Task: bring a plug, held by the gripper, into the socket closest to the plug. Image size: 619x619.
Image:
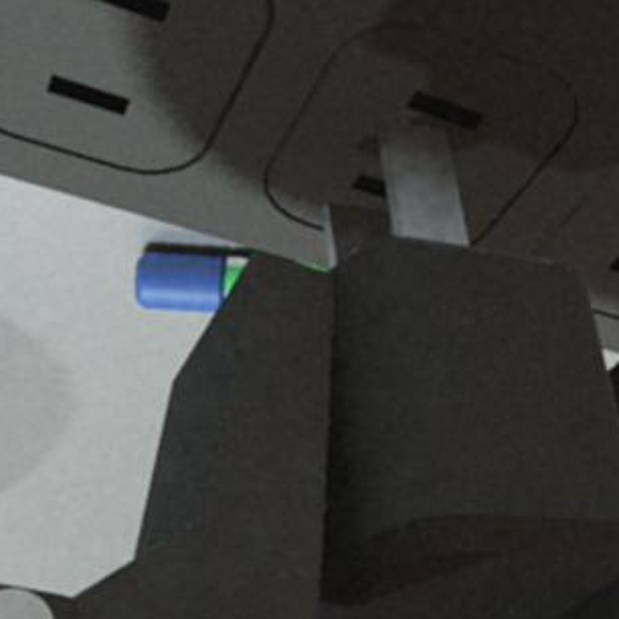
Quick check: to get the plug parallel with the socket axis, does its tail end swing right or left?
left
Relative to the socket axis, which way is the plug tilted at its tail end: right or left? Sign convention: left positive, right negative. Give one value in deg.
-8.9
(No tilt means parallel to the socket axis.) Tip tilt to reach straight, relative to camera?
4.0° away from the camera.
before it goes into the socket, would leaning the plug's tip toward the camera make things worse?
yes
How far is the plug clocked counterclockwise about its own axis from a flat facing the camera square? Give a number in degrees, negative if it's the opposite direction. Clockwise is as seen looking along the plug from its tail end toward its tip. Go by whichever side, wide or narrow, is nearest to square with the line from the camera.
-30.7
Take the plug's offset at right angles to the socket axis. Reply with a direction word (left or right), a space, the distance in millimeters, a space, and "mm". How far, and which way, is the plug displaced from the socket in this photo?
left 3.3 mm
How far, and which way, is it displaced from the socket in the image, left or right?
3.3 mm left
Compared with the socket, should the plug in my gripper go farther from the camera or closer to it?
It should go farther from the camera.
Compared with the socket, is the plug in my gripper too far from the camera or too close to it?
It's too close to the camera.
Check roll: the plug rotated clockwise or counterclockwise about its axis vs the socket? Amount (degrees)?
0.0°
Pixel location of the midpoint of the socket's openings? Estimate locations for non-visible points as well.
(415, 152)
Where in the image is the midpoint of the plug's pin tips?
(381, 168)
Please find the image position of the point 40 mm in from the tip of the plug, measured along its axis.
(449, 570)
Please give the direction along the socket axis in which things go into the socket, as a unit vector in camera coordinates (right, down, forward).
[0.00, -0.86, 0.51]
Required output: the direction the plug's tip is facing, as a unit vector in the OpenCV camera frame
[-0.15, -0.89, 0.44]
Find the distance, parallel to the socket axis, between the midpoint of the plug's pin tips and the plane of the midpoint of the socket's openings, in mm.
4.3 mm
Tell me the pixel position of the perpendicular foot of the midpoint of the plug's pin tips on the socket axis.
(415, 187)
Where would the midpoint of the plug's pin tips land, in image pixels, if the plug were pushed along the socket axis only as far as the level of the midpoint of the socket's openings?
(381, 133)
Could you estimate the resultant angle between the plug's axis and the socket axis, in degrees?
9.8°
